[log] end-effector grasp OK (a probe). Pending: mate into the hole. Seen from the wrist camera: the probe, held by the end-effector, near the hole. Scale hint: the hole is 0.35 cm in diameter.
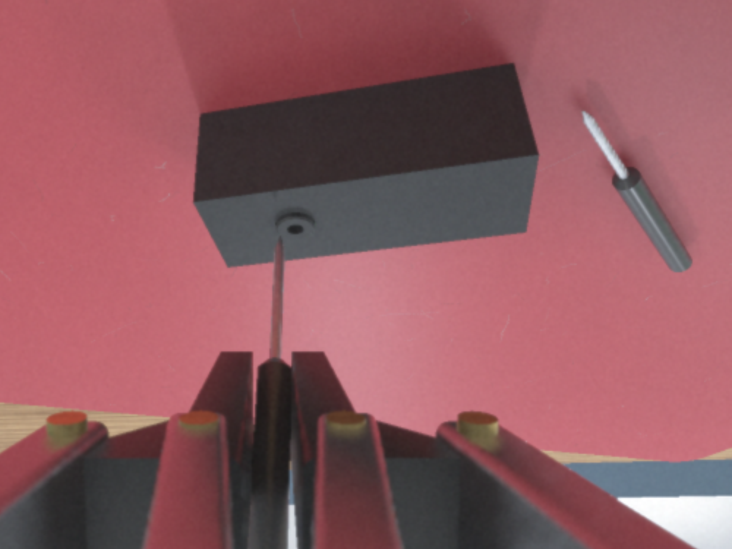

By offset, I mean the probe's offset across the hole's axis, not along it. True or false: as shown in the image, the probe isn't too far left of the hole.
False

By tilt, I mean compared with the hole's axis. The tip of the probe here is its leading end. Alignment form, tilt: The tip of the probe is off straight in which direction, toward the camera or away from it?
The tip is off straight by 2° away from the camera.

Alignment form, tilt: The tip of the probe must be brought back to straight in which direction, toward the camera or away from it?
The tip must be brought back 2° toward the camera.

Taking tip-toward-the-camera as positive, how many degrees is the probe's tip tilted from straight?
-2 degrees

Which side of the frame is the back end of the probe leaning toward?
Left

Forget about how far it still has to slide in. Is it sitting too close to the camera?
Yes

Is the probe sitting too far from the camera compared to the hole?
No
